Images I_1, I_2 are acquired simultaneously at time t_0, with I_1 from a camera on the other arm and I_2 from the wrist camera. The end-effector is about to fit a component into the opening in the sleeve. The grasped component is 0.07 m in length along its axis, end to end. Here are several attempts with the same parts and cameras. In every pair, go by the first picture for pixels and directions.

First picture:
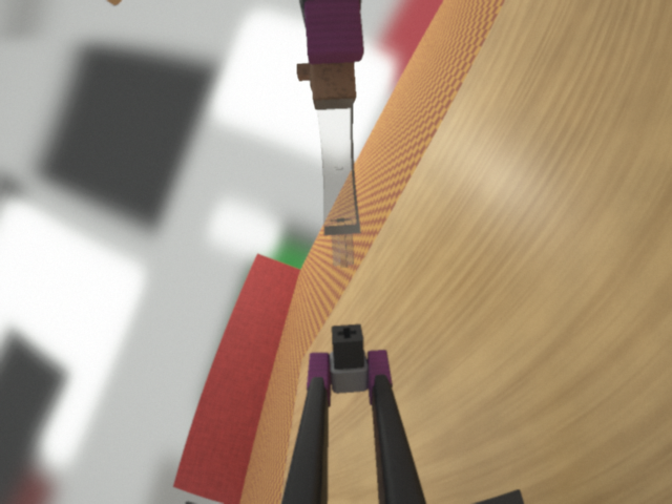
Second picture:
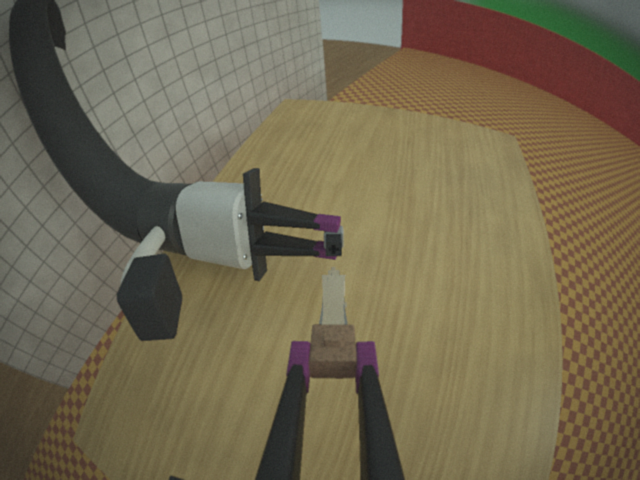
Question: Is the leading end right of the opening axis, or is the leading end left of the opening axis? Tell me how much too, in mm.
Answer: 0.0 mm
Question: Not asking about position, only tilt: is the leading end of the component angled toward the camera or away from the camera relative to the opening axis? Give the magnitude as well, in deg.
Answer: 0 degrees
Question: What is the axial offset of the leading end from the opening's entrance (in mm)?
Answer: 26.2 mm

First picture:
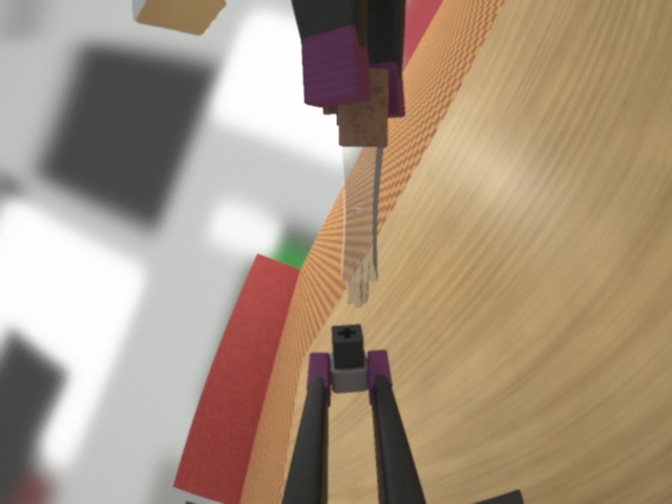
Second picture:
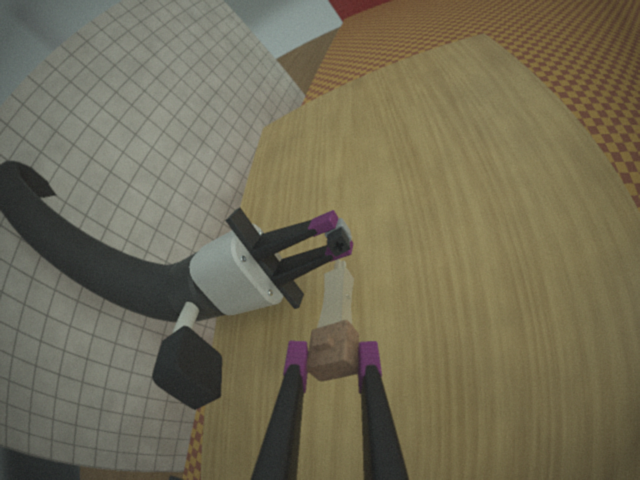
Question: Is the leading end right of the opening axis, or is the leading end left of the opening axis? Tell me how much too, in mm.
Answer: Right, 4.0 mm
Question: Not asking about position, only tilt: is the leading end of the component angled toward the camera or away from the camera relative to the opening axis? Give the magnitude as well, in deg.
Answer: Away, 5 degrees
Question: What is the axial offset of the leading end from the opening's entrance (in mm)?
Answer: 12.9 mm
